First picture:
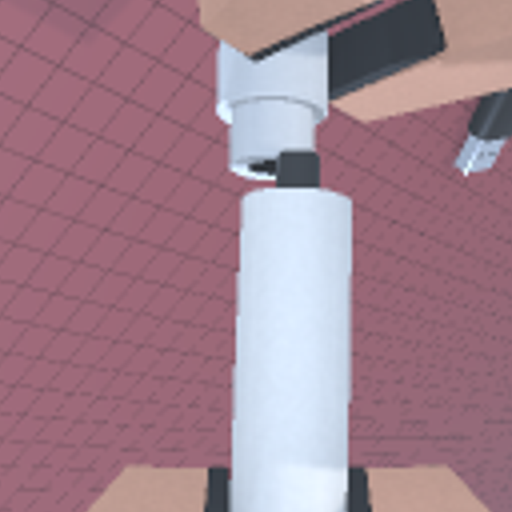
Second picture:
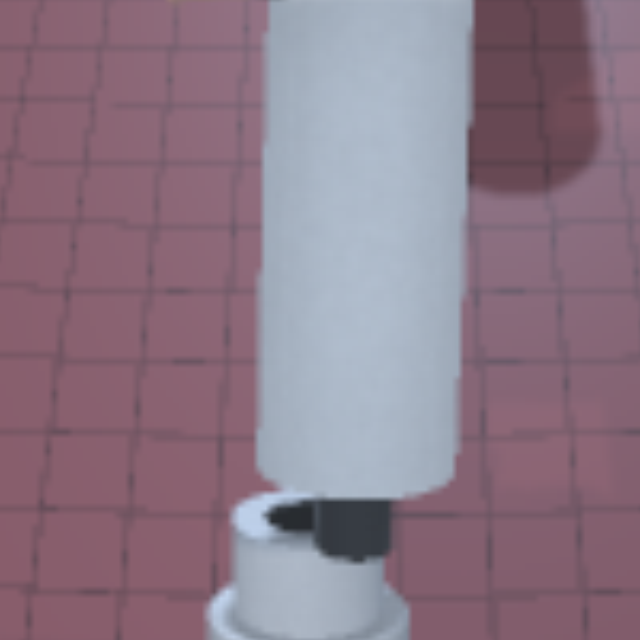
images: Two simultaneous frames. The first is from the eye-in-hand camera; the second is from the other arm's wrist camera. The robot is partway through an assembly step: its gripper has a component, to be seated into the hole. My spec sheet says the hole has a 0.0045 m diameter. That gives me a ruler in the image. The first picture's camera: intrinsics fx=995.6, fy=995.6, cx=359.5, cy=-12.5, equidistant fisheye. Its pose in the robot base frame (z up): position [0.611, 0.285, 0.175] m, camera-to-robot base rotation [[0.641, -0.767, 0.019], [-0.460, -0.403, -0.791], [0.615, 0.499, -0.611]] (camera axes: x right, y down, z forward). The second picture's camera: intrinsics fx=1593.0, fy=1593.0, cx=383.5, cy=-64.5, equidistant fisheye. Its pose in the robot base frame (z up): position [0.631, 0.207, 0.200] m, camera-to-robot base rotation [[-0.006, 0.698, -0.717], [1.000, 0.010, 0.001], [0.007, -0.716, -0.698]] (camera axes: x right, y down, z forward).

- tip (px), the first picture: (298, 155)
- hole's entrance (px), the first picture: (271, 168)
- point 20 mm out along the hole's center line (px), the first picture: (271, 365)
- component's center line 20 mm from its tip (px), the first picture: (292, 362)
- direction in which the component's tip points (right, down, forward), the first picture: [0.01, -0.88, 0.47]
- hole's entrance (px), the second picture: (307, 516)
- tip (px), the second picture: (353, 547)
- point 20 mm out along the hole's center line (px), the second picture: (308, 170)
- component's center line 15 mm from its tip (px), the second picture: (362, 277)
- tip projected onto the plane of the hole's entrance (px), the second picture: (353, 551)
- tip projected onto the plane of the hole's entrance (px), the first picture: (298, 153)

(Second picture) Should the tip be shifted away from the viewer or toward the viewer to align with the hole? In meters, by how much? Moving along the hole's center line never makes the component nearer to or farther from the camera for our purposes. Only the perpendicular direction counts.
0.005 m away

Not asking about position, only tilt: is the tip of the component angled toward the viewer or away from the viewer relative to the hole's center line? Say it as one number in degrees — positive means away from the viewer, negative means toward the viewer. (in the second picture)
-2

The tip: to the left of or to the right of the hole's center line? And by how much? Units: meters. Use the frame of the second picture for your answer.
0.002 m right

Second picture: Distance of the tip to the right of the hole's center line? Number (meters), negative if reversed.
+0.002
